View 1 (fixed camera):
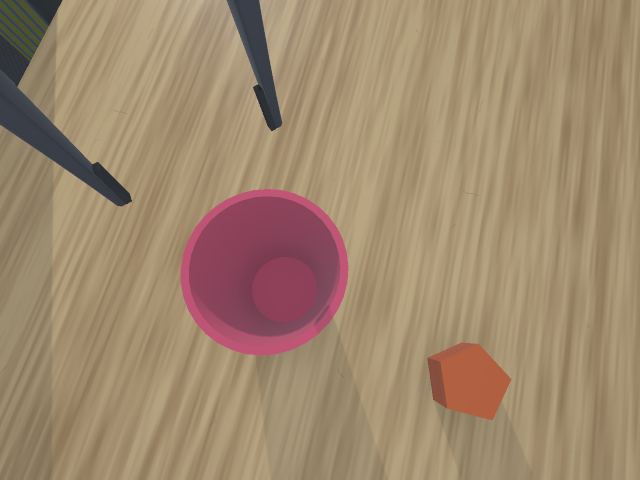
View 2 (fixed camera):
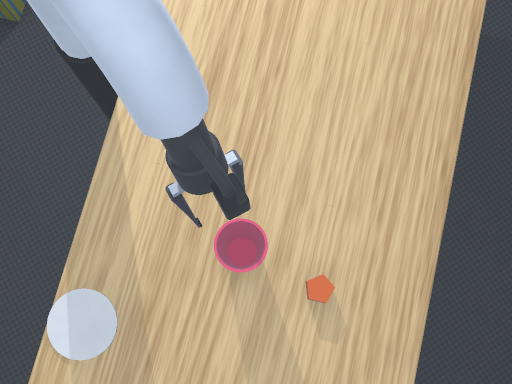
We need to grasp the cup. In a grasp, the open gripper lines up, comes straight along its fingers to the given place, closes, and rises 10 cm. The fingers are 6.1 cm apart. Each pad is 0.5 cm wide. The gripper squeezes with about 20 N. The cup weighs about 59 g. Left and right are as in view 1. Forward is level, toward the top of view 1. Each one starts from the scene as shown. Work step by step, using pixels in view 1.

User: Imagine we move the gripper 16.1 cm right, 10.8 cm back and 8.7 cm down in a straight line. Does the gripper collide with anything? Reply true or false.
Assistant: Path of the gripper's tip: (202, 162) to (522, 407)
Height above the table: 11.0 cm to 2.3 cm
After 9.1 cm, a finger hits the cup at (311, 324).
Answer: true

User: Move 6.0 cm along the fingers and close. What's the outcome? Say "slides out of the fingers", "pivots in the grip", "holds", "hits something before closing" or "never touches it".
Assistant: Open fingertips: (200, 266) and (301, 212)
Their height above the table: 5.4 cm
Way in: clear.
The fingers overlap it by 3.6 cm from their tips.
They meet a corner or a slope.
That's too steep for friction to hold.
Answer: slides out of the fingers

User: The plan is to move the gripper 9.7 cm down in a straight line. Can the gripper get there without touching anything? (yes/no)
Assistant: Path of the gripper's tip: (202, 162) to (249, 228)
Height above the table: 11.0 cm to 1.3 cm
Nothing is in the way.
Answer: yes
